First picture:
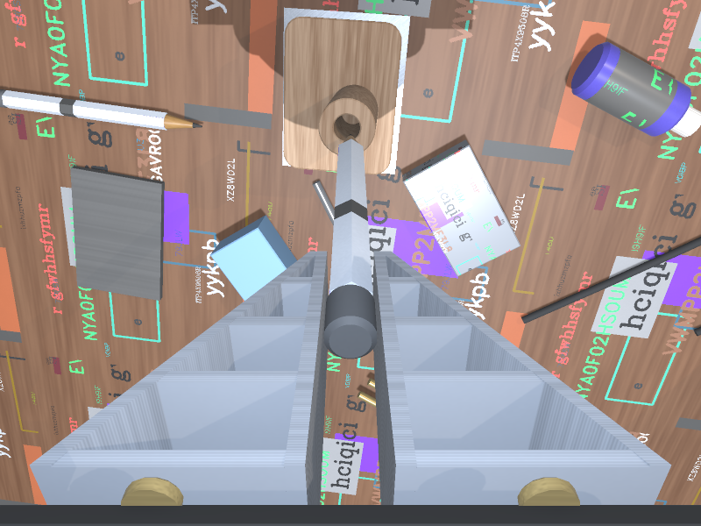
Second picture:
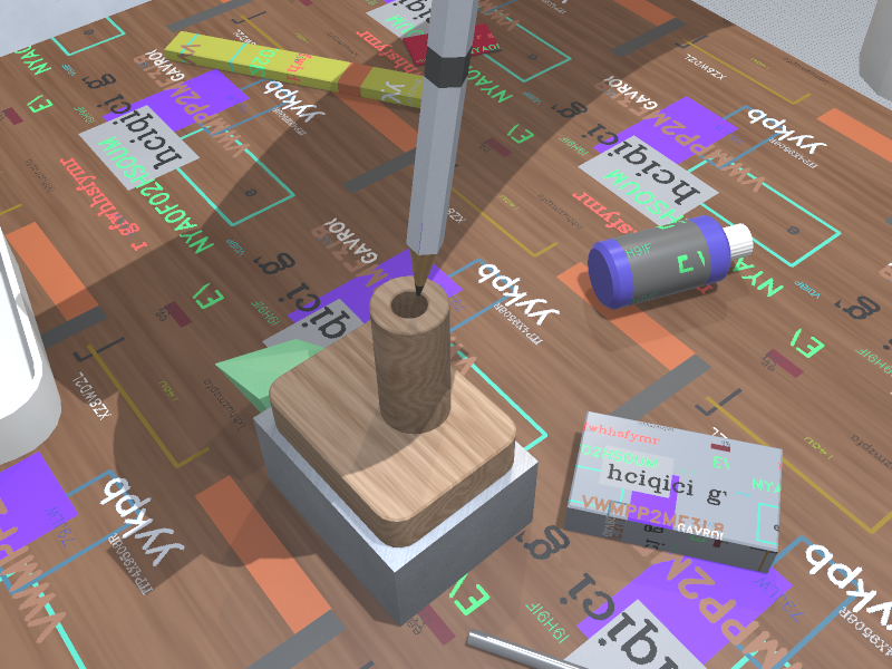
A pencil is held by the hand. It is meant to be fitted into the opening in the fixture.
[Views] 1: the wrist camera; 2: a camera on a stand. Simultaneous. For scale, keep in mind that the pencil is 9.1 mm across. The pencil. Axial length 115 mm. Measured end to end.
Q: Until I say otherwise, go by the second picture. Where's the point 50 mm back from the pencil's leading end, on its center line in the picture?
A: [438, 139]

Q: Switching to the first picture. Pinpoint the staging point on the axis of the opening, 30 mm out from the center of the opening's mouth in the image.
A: [339, 146]

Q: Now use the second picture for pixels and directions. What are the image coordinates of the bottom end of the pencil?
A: [418, 294]

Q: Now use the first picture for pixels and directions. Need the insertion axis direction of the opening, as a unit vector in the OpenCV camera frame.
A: [0.07, -0.41, 0.91]

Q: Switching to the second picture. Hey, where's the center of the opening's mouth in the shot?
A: [409, 303]

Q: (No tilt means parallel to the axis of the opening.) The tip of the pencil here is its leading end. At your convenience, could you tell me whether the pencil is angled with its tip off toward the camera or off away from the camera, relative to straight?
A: Away

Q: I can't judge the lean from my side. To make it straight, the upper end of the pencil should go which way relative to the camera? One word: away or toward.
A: away

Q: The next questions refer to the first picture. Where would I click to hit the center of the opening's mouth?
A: [346, 128]

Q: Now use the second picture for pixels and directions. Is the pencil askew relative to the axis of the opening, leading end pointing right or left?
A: left

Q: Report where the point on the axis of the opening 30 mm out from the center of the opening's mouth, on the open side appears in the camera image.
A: [404, 215]

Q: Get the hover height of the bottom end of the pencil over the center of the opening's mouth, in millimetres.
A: 3.4 mm

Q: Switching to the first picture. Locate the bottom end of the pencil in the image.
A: [350, 135]

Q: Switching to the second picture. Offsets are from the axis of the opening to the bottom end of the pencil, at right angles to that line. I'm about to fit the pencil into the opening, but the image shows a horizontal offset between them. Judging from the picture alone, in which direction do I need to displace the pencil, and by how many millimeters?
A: Left, 2.4 mm.

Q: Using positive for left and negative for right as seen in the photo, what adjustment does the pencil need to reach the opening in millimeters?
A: +2.4 mm

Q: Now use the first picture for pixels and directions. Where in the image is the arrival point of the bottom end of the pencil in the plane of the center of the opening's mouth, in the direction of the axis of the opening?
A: [351, 133]

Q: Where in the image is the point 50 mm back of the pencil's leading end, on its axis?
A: [350, 190]

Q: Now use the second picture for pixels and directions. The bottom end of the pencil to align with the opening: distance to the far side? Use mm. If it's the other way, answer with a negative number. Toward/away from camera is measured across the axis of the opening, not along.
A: +0.4

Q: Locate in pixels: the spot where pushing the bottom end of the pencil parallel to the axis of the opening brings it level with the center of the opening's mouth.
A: [418, 304]

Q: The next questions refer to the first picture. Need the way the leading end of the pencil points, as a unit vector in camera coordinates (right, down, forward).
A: [0.00, -0.50, 0.86]
